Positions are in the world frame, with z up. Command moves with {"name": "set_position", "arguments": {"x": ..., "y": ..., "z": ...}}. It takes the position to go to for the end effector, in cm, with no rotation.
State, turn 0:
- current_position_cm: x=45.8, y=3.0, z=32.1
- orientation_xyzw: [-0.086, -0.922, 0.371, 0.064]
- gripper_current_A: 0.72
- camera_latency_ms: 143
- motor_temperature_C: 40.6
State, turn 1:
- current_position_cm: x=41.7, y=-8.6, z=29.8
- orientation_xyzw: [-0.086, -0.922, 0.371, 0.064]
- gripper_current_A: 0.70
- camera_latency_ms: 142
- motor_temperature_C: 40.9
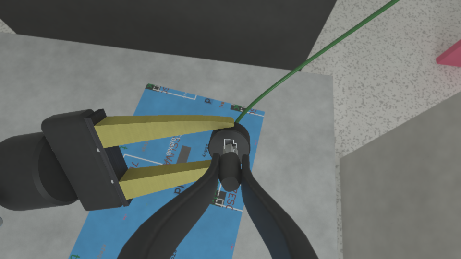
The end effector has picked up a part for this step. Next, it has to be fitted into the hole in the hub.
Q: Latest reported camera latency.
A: 142 ms
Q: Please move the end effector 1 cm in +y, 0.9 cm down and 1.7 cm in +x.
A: {"name": "set_position", "arguments": {"x": 43.4, "y": -7.6, "z": 28.9}}
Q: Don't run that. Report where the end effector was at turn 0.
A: x=45.8, y=3.0, z=32.1
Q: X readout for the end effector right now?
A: 41.7 cm
